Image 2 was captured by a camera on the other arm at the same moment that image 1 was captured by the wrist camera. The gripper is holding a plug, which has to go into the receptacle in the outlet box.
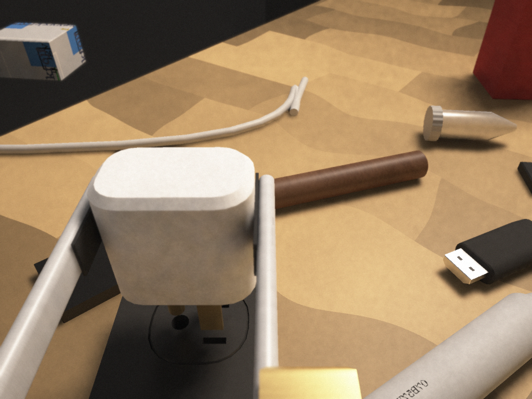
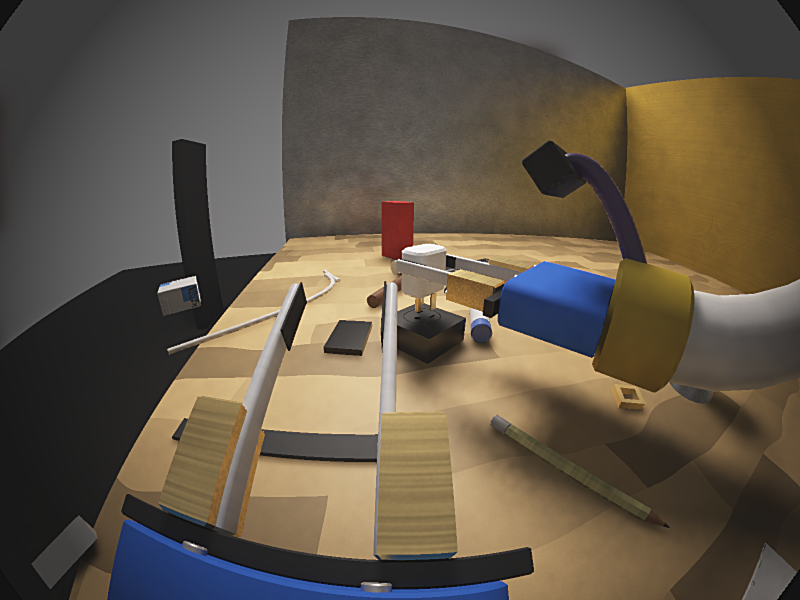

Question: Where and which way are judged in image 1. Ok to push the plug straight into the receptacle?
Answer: Yes. It's lined up and straight, so guide it straight in.
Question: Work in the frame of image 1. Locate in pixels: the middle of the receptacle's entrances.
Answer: (199, 322)
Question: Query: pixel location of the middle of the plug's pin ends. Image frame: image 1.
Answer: (197, 309)
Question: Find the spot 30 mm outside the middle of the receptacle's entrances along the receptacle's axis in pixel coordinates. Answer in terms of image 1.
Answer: (187, 253)
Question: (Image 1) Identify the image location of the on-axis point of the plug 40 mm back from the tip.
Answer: (178, 205)
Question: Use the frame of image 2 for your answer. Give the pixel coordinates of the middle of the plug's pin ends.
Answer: (422, 308)
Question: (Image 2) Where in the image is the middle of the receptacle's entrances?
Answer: (422, 315)
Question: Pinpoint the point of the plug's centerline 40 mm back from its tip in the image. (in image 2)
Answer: (424, 260)
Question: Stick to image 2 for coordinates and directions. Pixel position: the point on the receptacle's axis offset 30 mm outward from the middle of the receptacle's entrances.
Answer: (423, 281)
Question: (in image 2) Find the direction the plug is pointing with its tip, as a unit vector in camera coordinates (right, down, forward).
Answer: [-0.01, 0.93, 0.38]
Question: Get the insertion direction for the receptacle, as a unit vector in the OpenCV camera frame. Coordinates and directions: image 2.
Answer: [-0.01, 0.93, 0.37]
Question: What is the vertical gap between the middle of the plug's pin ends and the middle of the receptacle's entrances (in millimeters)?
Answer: 6 mm
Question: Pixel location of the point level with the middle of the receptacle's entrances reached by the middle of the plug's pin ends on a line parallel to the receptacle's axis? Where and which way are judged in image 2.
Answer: (422, 316)
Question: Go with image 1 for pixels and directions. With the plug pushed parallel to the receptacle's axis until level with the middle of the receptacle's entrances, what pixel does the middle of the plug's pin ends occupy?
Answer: (199, 322)
